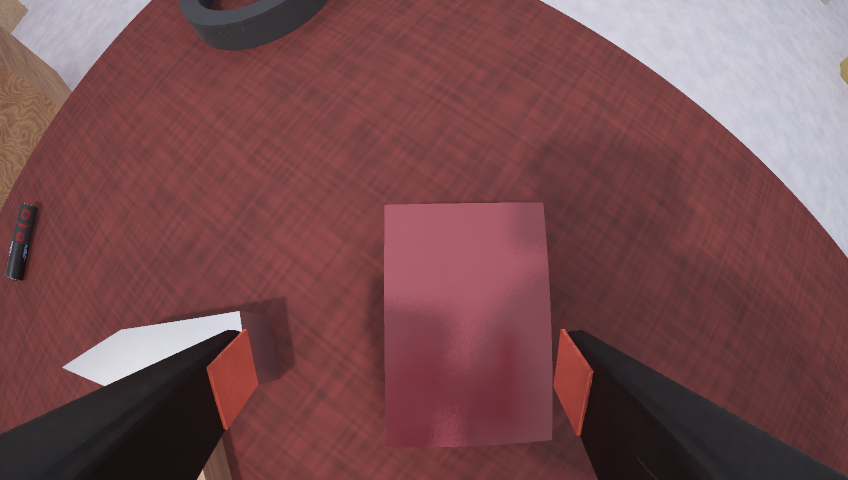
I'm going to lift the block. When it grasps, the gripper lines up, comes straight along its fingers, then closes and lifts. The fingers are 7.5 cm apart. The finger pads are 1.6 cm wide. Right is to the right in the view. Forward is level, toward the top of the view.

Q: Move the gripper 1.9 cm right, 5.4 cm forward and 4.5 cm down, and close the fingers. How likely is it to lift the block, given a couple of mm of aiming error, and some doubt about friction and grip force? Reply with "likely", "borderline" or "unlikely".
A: likely
